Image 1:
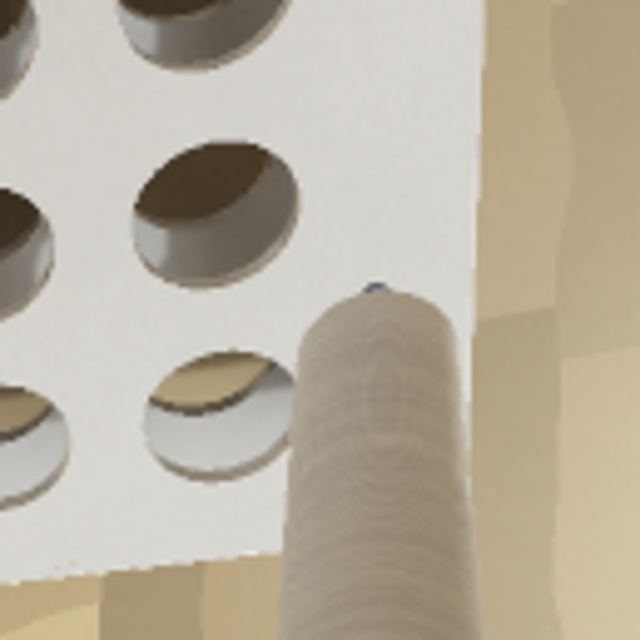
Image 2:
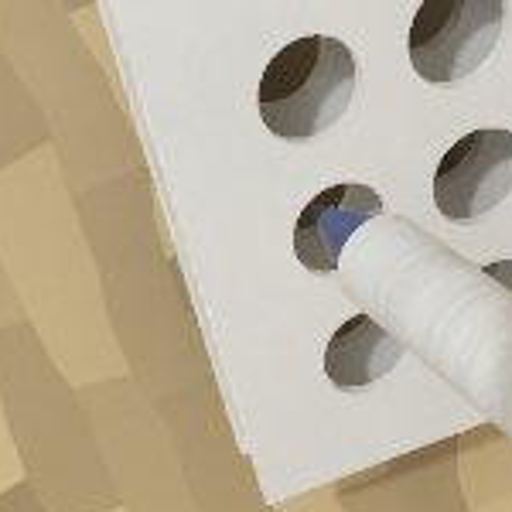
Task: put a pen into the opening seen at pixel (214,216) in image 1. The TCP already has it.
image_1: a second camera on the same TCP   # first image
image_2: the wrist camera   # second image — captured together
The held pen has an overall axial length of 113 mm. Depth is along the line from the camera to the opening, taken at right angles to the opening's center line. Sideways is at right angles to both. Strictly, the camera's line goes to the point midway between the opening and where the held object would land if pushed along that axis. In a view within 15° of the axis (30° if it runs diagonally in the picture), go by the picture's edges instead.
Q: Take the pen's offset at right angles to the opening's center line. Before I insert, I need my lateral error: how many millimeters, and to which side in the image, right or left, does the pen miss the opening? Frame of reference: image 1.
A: 9 mm, right
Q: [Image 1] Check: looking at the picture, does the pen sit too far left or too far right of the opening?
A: Too far right
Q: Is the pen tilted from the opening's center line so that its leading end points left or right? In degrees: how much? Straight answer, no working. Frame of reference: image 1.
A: 8° right
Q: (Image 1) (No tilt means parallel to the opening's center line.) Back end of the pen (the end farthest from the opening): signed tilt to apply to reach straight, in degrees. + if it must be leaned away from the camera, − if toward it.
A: 6°
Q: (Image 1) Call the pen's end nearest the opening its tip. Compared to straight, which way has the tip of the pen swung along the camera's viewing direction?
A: Away from the camera
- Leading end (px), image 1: [375, 287]
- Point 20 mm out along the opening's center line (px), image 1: [244, 301]
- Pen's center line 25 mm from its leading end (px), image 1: [376, 413]
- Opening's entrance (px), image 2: [310, 91]
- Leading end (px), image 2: [314, 208]
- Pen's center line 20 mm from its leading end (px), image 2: [405, 279]
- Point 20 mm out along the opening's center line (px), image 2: [362, 144]
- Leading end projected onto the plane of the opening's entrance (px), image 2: [252, 131]
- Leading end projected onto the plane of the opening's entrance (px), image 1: [319, 174]
